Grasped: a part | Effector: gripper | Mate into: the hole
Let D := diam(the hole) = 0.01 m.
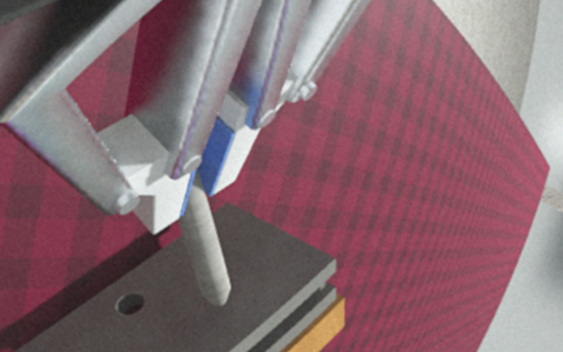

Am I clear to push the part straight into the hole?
No. Move the part 28.0 mm left and 18.1 mm to the far side. Then push it straight in.
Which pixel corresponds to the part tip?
(219, 301)
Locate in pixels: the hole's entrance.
(130, 303)
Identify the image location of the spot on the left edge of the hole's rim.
(116, 308)
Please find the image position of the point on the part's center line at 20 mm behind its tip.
(205, 254)
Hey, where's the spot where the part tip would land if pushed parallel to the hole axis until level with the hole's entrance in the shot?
(221, 310)
